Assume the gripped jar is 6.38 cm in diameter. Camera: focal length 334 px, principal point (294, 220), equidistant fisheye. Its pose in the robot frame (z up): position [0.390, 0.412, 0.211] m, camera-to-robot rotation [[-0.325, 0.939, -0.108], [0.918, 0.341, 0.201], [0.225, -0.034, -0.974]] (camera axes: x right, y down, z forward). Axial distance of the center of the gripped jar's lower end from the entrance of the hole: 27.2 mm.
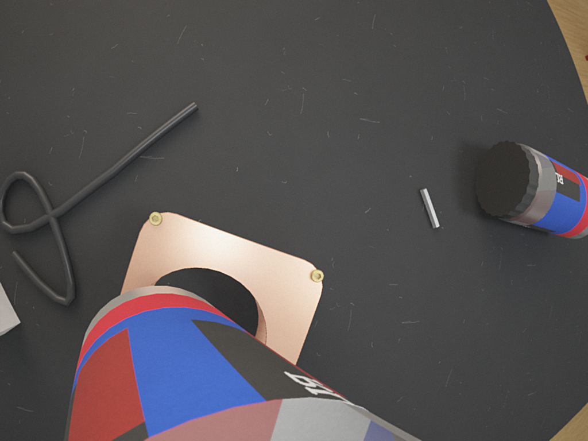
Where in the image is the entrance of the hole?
(198, 335)
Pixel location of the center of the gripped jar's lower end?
(160, 362)
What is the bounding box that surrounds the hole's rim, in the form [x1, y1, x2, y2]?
[132, 267, 266, 395]
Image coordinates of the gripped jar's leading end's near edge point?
(179, 292)
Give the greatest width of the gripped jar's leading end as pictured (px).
144
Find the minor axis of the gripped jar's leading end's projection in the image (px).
135
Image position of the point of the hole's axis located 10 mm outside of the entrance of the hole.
(197, 341)
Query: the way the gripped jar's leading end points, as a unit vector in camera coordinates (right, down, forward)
[-0.50, 0.02, 0.87]
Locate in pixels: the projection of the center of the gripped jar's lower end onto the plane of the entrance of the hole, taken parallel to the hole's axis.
(169, 341)
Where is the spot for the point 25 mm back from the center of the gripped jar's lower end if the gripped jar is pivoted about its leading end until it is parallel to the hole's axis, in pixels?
(149, 390)
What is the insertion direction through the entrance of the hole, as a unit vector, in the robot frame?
[0.00, 0.00, -1.00]
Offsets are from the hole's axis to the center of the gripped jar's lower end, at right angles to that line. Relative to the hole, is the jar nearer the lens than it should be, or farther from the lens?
Farther
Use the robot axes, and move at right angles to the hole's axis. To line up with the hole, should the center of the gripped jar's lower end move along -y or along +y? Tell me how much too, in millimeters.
13 mm +y
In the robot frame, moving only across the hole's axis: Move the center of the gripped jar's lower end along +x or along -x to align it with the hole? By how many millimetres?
8 mm -x
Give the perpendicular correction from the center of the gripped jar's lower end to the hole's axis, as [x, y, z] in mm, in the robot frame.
[-7.9, 12.5, 0.0]
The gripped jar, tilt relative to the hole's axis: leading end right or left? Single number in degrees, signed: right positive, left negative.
-16
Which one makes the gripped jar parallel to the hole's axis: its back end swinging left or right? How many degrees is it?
16° left
